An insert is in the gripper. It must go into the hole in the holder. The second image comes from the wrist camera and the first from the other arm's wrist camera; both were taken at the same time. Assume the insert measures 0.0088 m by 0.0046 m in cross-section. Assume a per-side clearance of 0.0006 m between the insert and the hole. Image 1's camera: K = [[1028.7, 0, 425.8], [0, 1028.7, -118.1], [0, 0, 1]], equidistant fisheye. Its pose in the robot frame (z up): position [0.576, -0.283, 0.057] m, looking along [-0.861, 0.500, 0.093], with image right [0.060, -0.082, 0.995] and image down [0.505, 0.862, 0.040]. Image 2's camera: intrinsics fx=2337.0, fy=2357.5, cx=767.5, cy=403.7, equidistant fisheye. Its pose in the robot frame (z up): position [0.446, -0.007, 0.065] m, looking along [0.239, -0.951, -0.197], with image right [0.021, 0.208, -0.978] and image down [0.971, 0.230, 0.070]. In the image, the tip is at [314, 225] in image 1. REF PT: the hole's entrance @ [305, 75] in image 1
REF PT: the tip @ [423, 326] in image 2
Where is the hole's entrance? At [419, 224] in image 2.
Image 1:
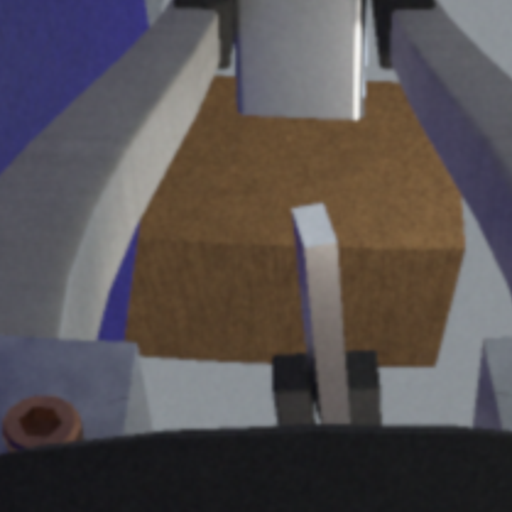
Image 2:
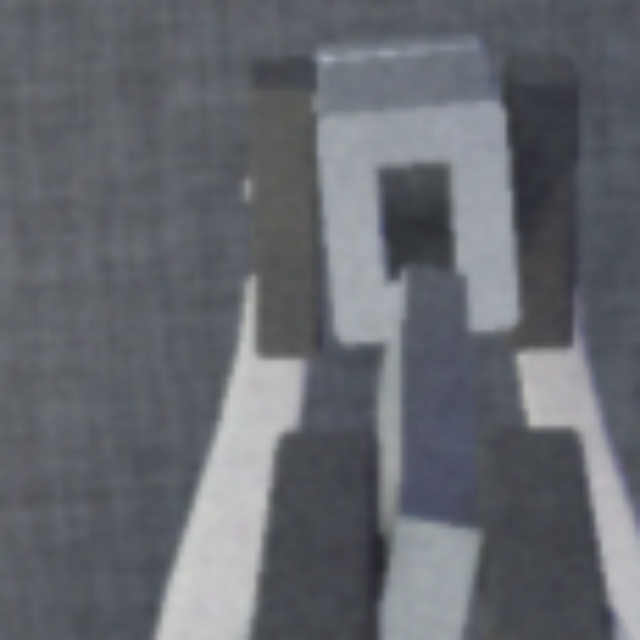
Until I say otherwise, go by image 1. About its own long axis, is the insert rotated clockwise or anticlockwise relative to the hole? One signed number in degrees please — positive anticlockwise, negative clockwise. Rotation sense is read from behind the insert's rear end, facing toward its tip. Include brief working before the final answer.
Across its tip, its midline runs from [298, 227] to [329, 222]
Matched to the hole, that would run from [297, 224] to [330, 225]
So it's rolled about 16° clockwise
So: -16
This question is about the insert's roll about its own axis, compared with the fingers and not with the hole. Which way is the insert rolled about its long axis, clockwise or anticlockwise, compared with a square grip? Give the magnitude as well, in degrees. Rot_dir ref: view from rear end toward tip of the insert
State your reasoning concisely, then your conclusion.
Across its tip, its midline runs from [298, 227] to [329, 222]
Square in the fingers, that would run from [297, 225] to [330, 224]
So it's rolled about 12° clockwise
So: clockwise, 12°
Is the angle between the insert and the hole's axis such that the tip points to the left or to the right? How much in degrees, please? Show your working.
Tip at [314, 225]
30 mm back along its center line: [325, 362]
If it were straight, that would be at [316, 365]
The difference has a component of 9.2 px to the right
At about 6.28 px/mm, that's 9.2 / 6.28 = 1.5 mm
Its rear end leans asin(1.5 / 30) = 3° that way, so its tip points to the left
So: left, 3°
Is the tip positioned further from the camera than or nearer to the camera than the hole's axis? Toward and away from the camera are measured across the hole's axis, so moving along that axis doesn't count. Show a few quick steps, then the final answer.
Image 1: tip at [314, 225], hole at [305, 75]
Image 2: tip at [423, 326], hole at [419, 224]
Let g be the gap along the axis, d the offset away from image 1's camera, and s the offset to the right in image 1
s ≈ 0.9 mm
In image 1 it looks 21.5 mm out along the axis: 0.85 g - 0.52 d = 21.5
In image 2 it looks 7.2 mm out along the axis: 0.32 g - 0.94 d - 0.12 s = 7.2
Solving: g = 25.9 mm, d = 1.1 mm
So: further
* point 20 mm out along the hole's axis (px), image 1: [306, 197]
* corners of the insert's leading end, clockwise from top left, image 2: [403, 262], [467, 274], [442, 389], [380, 378]
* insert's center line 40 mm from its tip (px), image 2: [425, 574]
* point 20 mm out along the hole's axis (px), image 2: [432, 312]
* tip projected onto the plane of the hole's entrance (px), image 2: [407, 210]
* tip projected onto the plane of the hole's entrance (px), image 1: [312, 70]
